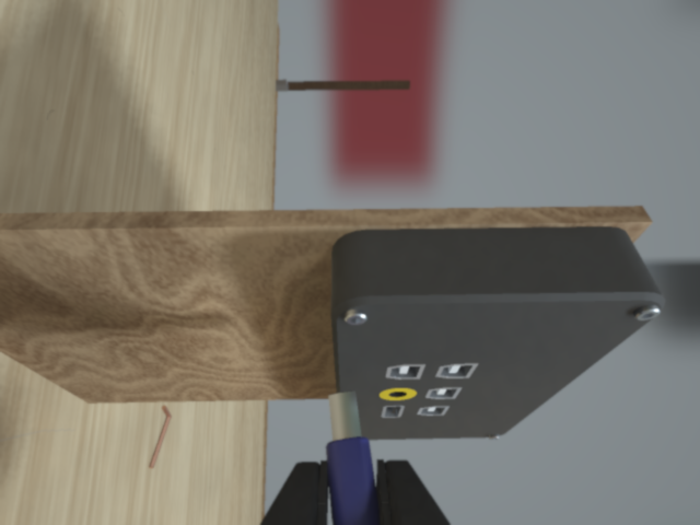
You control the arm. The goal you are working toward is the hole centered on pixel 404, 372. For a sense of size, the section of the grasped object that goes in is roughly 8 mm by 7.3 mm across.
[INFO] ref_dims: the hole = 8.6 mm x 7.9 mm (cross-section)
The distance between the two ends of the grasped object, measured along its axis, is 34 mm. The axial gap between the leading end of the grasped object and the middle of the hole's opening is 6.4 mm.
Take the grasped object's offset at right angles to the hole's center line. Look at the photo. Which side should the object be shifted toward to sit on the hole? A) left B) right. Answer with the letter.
B
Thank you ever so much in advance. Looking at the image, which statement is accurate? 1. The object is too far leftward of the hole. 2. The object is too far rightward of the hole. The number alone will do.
1
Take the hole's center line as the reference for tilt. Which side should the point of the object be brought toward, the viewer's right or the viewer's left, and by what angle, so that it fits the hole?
The viewer's right, 6°
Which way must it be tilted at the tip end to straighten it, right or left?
right
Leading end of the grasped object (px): (341, 396)
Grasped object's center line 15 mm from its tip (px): (348, 455)
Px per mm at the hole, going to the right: 3.5
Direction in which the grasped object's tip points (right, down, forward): [-0.13, -0.80, 0.59]
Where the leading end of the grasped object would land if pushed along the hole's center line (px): (341, 374)
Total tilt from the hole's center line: 6°
